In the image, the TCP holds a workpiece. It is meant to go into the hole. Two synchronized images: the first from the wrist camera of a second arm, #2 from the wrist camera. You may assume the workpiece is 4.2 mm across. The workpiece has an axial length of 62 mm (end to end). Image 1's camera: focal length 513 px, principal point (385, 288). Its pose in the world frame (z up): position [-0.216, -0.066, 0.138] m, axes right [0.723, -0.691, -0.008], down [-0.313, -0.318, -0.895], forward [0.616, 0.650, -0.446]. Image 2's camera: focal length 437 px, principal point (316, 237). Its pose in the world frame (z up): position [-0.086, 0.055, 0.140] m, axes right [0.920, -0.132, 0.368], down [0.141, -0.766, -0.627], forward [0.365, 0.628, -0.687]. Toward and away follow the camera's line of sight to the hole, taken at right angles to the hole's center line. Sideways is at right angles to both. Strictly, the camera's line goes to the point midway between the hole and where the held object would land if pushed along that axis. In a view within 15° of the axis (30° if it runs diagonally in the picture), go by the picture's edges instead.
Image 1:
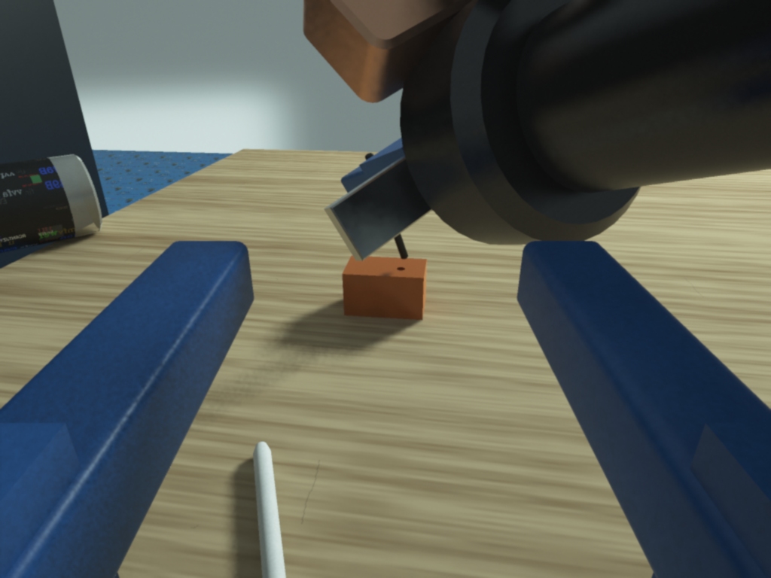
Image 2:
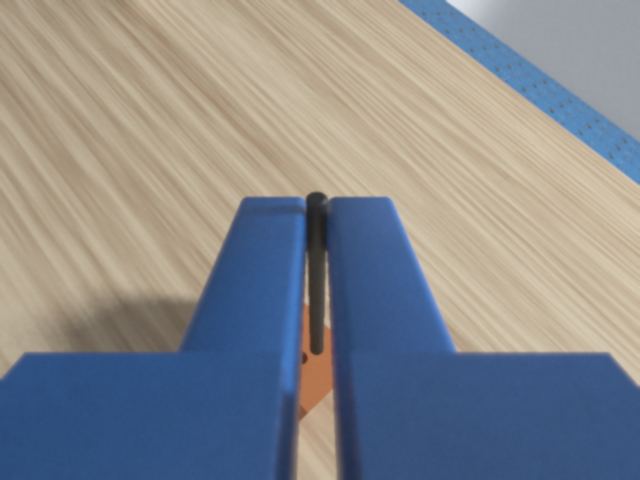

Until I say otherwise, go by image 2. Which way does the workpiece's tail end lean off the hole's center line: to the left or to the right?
Left
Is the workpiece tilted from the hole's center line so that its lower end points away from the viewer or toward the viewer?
Away
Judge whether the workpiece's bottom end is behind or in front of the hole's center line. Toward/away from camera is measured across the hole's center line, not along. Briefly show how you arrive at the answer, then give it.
Image 2: lower end at (316, 349), hole at (300, 357)
Image 1: lower end at (404, 257), hole at (400, 268)
Let g be the gap along the axis, d the offset away from image 2's camera, and s the offset to the right in image 2
s ≈ 2.2 mm
In image 2 it looks 4.6 mm out along the axis: 0.54 g + 0.84 d - 0.01 s = 4.6
In image 1 it looks 6.1 mm out along the axis: 0.91 g + 0.41 d + 0.02 s = 6.1
Solving: g = 5.9 mm, d = 1.7 mm
=> Behind
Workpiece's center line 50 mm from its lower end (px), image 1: (376, 177)
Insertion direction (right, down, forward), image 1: [0.01, 0.89, 0.45]
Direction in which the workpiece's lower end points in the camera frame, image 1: [0.29, 0.72, 0.63]
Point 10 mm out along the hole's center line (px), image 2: (313, 341)
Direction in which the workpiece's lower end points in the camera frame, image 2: [0.00, 0.65, 0.76]
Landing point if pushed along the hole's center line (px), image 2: (309, 358)
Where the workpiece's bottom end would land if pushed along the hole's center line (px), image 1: (404, 267)
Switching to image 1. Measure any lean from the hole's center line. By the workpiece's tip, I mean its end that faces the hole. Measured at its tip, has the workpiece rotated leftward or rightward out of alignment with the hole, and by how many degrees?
Rightward, 16°
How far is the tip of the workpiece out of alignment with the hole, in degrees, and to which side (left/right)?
16 degrees, right
